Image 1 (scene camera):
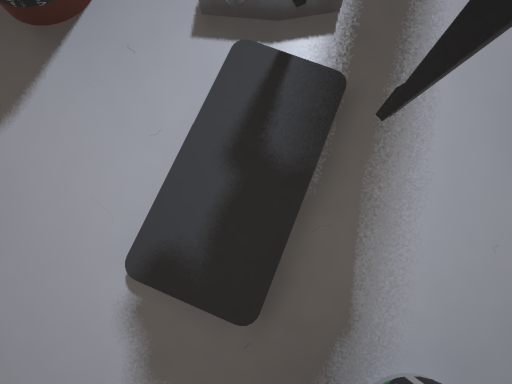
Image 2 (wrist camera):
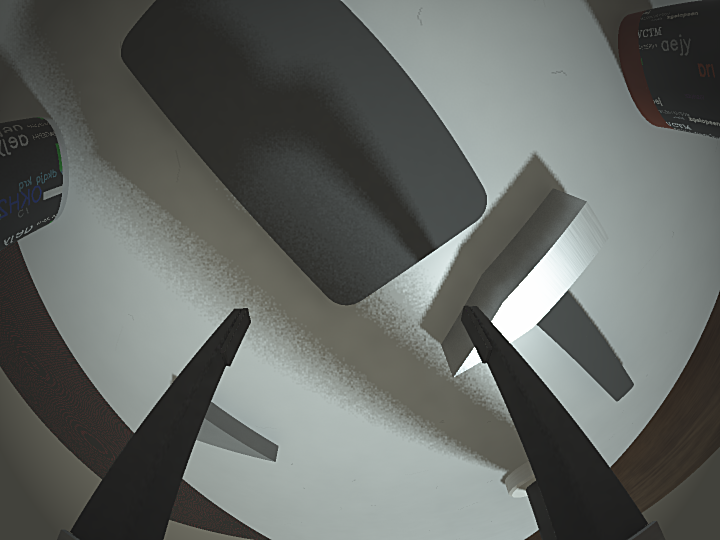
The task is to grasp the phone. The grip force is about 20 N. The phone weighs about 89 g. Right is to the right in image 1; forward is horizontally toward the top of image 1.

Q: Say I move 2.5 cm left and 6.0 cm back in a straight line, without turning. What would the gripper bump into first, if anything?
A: Nothing
